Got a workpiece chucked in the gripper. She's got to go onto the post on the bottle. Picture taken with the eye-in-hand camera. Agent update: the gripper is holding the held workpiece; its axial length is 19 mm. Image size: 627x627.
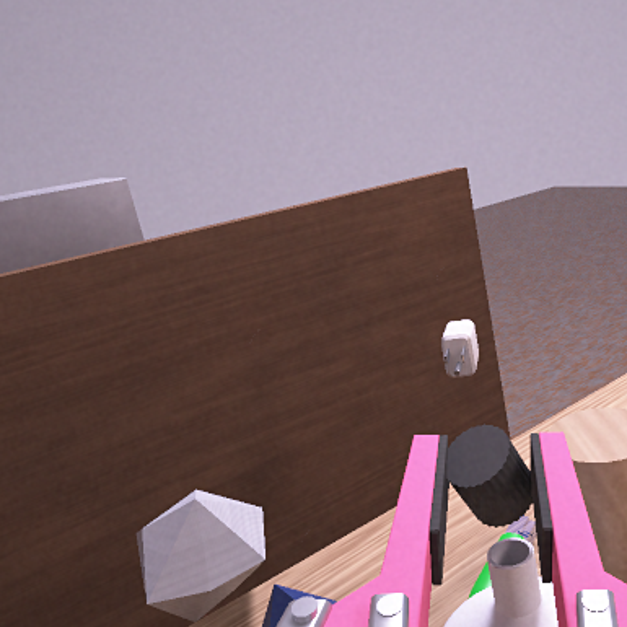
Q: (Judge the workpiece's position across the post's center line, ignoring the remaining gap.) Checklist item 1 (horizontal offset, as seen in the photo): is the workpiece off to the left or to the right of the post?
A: Right

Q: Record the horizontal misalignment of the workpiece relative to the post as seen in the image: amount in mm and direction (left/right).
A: 0.9 mm right

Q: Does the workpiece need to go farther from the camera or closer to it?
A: Closer to the camera, by 8.2 mm.

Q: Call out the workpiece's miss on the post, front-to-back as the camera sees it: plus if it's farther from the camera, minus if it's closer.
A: +8.2 mm

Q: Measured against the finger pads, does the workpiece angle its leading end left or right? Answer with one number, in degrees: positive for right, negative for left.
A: 22.7

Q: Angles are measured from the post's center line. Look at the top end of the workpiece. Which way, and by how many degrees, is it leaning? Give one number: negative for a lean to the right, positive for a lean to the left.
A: +16.9°

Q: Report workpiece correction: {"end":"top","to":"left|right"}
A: {"end":"top","to":"right"}

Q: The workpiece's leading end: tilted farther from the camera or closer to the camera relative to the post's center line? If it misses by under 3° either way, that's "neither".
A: Farther

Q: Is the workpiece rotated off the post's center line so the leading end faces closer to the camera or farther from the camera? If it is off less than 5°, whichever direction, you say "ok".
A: Farther
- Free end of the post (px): (510, 552)
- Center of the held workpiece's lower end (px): (503, 495)
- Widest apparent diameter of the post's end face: 48 px
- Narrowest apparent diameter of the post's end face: 31 px
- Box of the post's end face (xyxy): [486, 537, 533, 569]
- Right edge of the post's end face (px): (533, 548)
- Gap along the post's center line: 11.7 mm
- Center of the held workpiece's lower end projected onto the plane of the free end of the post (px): (510, 532)
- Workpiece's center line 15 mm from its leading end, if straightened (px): (495, 445)
